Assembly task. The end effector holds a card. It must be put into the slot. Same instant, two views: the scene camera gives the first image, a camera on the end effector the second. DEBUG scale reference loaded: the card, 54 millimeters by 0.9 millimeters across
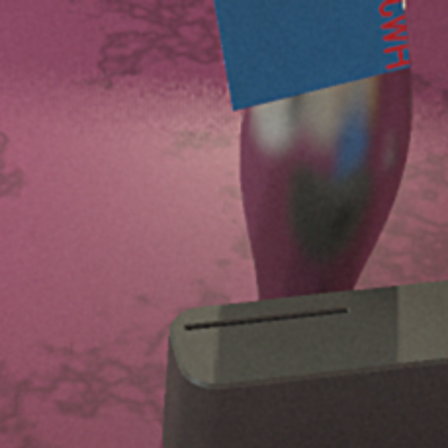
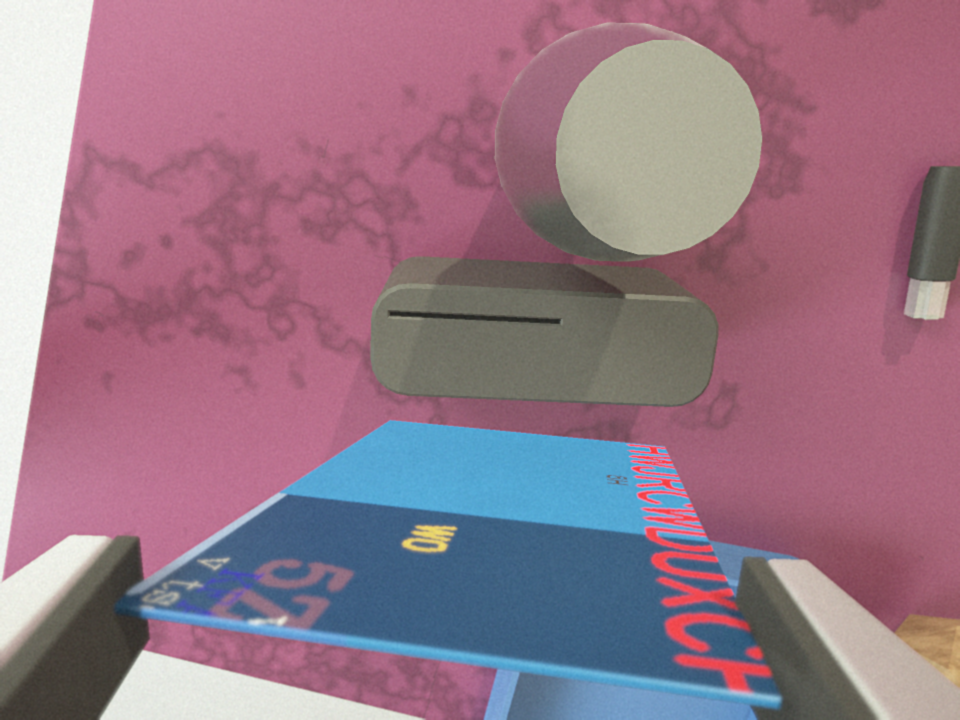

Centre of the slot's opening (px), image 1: [267, 318]
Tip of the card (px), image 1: [321, 88]
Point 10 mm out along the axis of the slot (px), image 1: [270, 296]
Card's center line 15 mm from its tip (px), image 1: [315, 43]
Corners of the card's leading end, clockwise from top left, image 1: [237, 109], [404, 67], [405, 68], [237, 110]
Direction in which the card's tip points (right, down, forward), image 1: [0.17, 0.74, 0.65]
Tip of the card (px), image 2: [523, 435]
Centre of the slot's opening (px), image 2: [475, 318]
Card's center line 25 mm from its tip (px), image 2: [509, 465]
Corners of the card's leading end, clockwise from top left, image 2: [397, 420], [657, 445], [656, 450], [396, 425]
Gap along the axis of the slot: 92.7 mm
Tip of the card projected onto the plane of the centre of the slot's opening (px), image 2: [501, 318]
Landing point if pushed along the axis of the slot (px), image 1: [291, 314]
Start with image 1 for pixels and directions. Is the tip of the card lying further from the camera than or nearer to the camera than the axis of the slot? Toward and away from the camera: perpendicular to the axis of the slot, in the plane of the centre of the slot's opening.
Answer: Further
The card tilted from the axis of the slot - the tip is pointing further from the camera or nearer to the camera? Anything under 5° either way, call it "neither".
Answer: Nearer
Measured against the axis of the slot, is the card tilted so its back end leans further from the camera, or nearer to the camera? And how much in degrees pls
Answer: Further, 8°
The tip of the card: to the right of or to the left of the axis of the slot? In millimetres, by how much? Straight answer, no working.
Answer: Right, 7.6 mm
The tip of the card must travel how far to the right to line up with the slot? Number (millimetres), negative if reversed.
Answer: -7.6
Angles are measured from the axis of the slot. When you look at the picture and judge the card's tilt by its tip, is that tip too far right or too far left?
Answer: The tip is too far right.
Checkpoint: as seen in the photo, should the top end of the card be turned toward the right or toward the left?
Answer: right
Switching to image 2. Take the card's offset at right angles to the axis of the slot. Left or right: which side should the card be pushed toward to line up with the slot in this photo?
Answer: left
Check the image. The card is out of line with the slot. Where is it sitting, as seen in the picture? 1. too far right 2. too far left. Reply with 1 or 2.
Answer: 1
